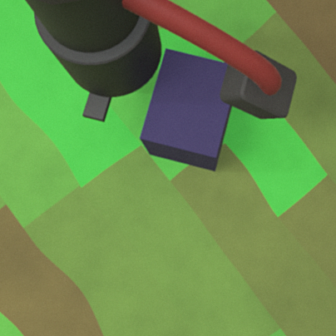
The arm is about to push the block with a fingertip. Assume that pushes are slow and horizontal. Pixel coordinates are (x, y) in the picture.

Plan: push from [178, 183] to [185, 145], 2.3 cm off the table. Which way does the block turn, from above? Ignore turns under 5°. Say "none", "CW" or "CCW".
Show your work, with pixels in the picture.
In the picture, it goes mostly up.
The center of mass is at [191, 113].
The push's line passes through the center of mass.
Pushing up, through the center of mass, slides it with almost no turn.
Answer: none
